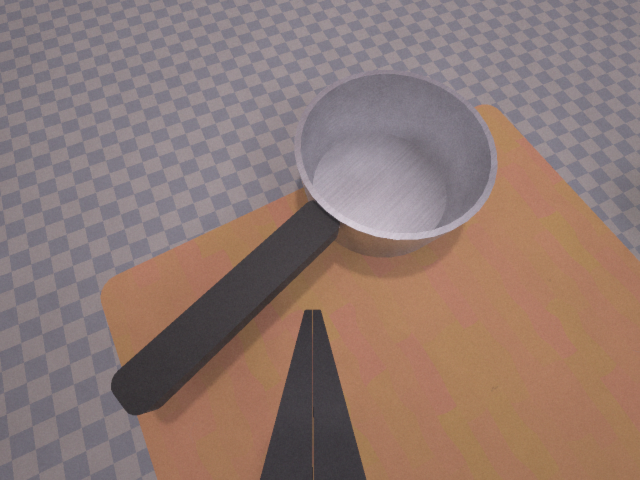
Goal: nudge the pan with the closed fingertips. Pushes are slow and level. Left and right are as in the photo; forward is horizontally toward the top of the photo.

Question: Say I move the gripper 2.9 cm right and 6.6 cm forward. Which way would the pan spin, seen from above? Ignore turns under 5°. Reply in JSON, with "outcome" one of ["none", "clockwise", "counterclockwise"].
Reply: {"outcome": "none"}

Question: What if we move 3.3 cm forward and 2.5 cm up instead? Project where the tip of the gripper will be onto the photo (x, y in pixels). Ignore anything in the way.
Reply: [313, 230]

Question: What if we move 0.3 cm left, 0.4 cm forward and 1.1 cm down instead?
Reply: [306, 310]

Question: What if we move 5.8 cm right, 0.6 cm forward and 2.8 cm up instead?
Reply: [453, 292]
